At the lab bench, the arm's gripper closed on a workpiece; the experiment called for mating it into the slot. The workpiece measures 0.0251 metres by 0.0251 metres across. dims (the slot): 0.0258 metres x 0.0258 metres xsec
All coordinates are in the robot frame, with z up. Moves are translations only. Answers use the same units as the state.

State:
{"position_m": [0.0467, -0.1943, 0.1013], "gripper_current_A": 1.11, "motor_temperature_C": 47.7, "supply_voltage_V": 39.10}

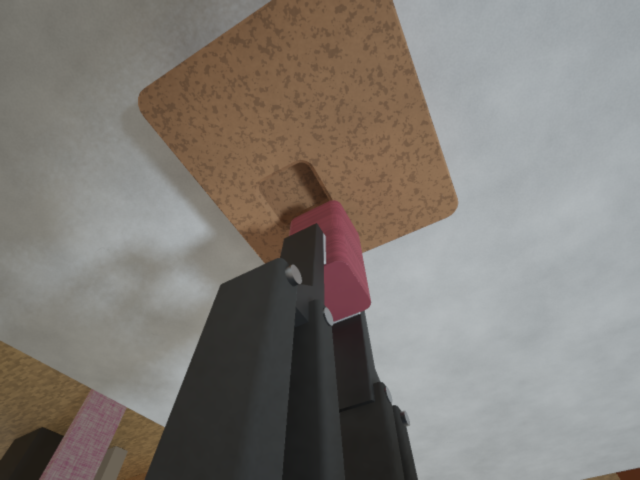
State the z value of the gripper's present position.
0.1013 m
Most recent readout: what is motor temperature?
47.7 C
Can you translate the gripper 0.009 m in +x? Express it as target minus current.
[0.0090, 0.0000, 0.0000]
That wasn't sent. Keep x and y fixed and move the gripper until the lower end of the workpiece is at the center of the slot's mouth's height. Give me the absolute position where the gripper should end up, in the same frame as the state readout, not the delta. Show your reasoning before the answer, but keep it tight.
Now at [0.0467, -0.1943, 0.1013]
Move by [0.0000, 0.0000, -0.0083]
x: 0.0467 + 0.0000 = 0.0467
y: -0.1943 + 0.0000 = -0.1943
z: 0.1013 - 0.0083 = 0.0930
Final answer: [0.0467, -0.1943, 0.0930]
